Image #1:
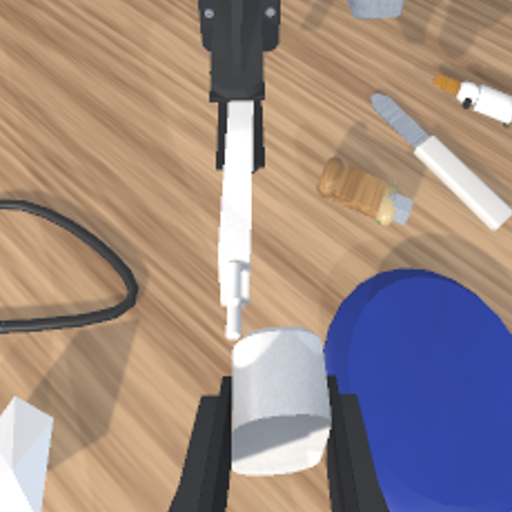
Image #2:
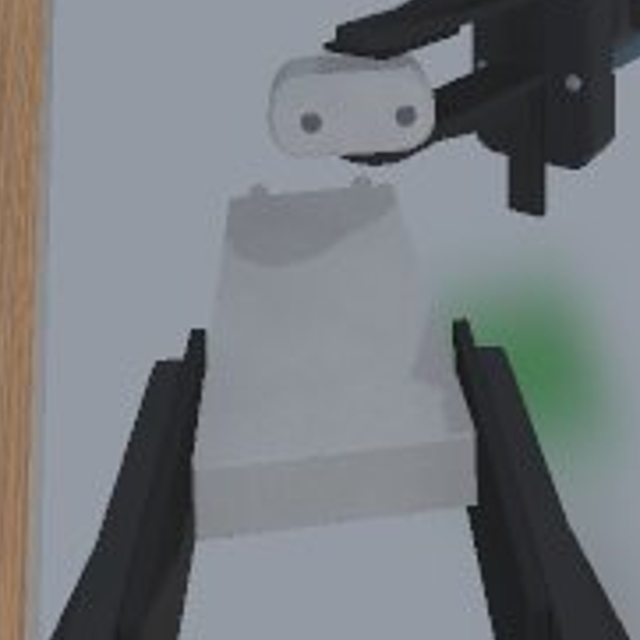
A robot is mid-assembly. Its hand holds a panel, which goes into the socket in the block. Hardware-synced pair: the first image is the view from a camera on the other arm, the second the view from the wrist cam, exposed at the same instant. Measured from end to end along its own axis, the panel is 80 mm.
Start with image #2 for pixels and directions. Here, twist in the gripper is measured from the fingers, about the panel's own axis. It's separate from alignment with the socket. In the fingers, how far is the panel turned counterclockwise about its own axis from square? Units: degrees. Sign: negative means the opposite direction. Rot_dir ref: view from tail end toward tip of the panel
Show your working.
Across its tip, its midline runs from [249, 194] to [370, 183]
Square in the fingers, that would run from [249, 192] to [370, 185]
So it's rolled about 2° counterclockwise
Answer: 2
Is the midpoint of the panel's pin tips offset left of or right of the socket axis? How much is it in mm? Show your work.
Tip at [310, 188], socket at [358, 119]
Gap along the axis ≈ 14.1 mm
Pushed straight in, it lands at [311, 160]
Its miss has a component of 48.9 px left
Scale that way ≈ 4.24 px/mm
Offset = 48.9 / 4.24 = 11.5 mm
Answer: 11.5 mm left
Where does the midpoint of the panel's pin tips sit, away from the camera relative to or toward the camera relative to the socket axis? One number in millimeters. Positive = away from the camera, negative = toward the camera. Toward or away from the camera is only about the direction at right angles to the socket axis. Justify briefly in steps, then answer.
Image #2: tip at [310, 188], socket at [358, 119]
Image #1: tip at [233, 321], socket at [270, 360]
Let g be the gap along the axis, d the offset away from image #2's camera, and s the offset to the right in image #2
s ≈ -11.5 mm
In image #2 it looks 12.6 mm out along the axis: 0.37 g + 0.93 d + 0.07 s = 12.6
In image #1 it looks 9.4 mm out along the axis: 0.94 g + 0.02 d + 0.34 s = 9.4
Solving: g = 14.0 mm, d = 8.9 mm
Answer: 8.9
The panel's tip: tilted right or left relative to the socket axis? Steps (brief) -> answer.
Tip at [310, 188]
50 mm back along its center line: [323, 329]
If it were straight, that would be at [305, 343]
The difference has a component of 18.0 px right
At about 6.51 px/mm, that's 18.0 / 6.51 = 2.8 mm
Its tail end leans asin(2.8 / 50) = 3° that way, so its tip points left
Answer: left
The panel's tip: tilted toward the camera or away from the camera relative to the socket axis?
away
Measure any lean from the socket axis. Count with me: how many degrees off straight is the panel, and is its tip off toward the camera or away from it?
2 degrees, away from the camera.
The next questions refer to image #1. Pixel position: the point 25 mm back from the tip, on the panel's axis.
[236, 234]
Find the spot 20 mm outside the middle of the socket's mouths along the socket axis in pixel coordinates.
[266, 276]
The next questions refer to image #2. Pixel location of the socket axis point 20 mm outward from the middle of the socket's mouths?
[363, 156]
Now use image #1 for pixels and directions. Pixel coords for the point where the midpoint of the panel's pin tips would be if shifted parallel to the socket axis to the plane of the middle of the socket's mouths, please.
[232, 382]
